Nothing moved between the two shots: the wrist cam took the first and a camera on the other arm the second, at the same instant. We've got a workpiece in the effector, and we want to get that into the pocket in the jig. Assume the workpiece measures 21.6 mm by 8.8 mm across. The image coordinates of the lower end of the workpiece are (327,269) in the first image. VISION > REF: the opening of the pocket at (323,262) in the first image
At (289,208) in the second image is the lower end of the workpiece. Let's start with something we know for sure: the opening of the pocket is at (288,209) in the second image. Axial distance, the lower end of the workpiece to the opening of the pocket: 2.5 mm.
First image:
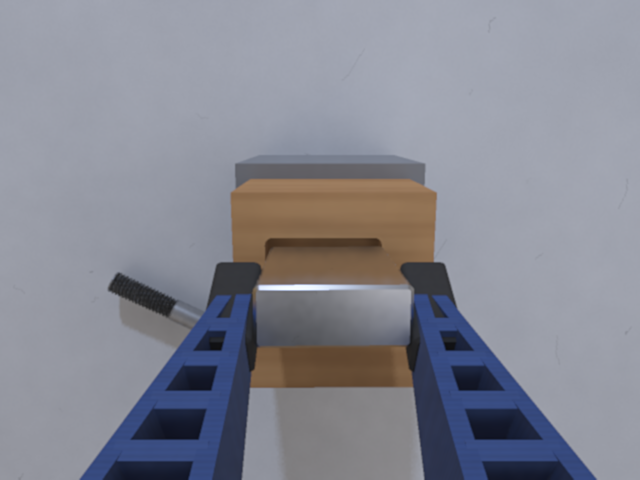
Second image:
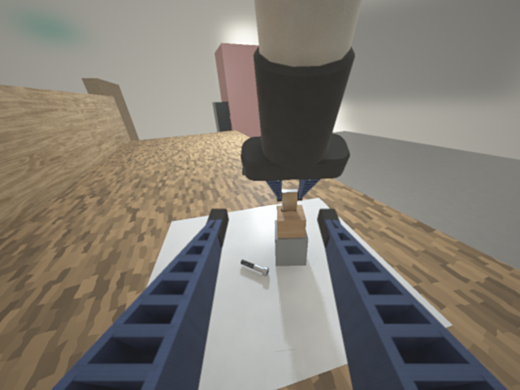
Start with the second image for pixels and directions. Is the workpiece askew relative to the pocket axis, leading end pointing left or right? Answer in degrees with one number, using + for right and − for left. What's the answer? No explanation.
-1
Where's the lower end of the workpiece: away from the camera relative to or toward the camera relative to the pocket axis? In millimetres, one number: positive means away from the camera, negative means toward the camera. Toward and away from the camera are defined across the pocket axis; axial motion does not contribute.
-0.5
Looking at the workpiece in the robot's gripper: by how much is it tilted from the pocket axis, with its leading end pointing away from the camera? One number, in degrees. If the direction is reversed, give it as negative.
-2
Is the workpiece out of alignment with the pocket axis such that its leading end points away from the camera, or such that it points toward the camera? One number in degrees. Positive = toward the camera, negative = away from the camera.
+2
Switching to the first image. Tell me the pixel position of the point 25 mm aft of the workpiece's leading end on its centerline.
(332,310)
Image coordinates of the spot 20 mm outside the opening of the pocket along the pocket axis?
(324,294)
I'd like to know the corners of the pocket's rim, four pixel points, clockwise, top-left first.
(264,237), (382,237), (380,286), (265,286)
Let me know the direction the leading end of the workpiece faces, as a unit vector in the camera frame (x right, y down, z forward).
[-0.02, -0.17, 0.98]
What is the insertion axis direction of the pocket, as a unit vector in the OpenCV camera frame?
[0.00, -0.21, 0.98]
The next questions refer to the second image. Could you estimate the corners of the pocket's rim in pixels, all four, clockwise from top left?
(280,208), (296,208), (296,211), (281,212)
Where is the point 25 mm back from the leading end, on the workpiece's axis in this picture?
(289,192)
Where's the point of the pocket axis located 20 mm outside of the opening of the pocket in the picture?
(288,197)
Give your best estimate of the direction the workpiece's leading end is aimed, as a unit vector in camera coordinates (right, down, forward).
[0.03, 0.89, 0.46]
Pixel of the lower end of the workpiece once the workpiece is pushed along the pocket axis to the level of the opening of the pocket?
(289,210)
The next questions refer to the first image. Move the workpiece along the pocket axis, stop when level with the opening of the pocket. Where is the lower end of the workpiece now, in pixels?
(326,265)
